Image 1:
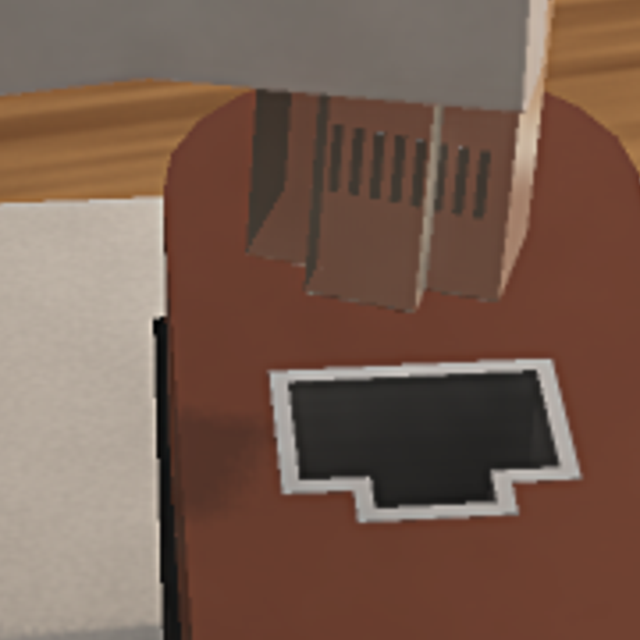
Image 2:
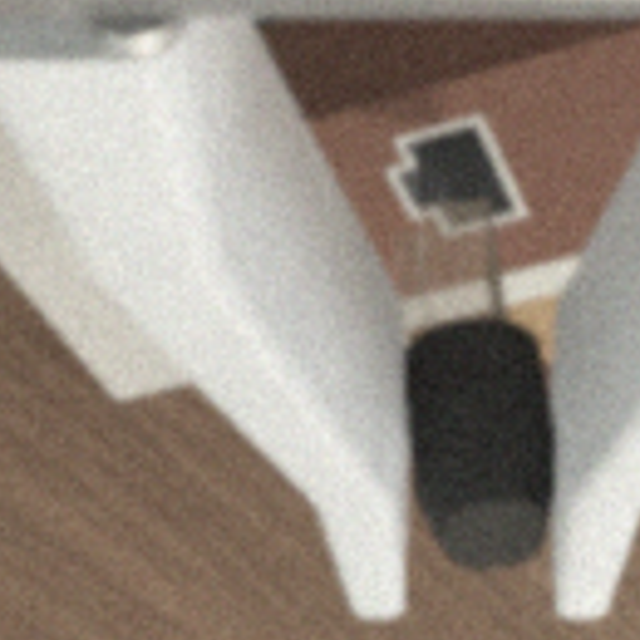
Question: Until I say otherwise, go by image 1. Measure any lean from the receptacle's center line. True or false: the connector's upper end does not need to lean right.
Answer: true
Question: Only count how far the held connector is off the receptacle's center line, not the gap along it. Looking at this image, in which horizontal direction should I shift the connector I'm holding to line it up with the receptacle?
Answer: To the right.
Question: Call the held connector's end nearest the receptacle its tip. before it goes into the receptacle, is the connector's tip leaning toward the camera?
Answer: yes
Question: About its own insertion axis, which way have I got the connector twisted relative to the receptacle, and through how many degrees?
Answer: Clockwise, through 20 degrees.
